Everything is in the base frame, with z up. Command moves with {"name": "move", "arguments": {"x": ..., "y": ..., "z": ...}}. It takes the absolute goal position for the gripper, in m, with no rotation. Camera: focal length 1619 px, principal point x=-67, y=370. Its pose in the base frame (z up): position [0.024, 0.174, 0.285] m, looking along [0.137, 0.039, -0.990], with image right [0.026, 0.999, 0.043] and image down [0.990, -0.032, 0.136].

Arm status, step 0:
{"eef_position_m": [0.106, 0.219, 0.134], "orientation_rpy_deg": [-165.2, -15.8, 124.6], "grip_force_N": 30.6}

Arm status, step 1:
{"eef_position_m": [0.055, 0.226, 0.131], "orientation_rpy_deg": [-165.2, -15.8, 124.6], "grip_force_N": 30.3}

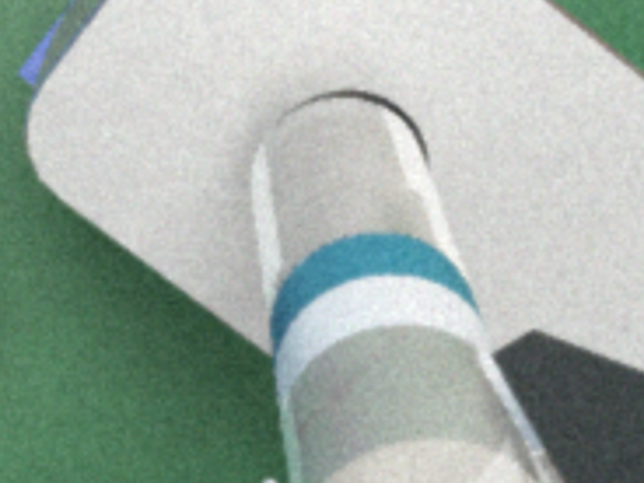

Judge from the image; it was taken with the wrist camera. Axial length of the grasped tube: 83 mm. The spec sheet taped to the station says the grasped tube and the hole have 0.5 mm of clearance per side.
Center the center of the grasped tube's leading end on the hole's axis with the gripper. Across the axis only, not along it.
{"name": "move", "arguments": {"x": 0.057, "y": 0.228, "z": 0.131}}

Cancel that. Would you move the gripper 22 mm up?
{"name": "move", "arguments": {"x": 0.055, "y": 0.226, "z": 0.153}}
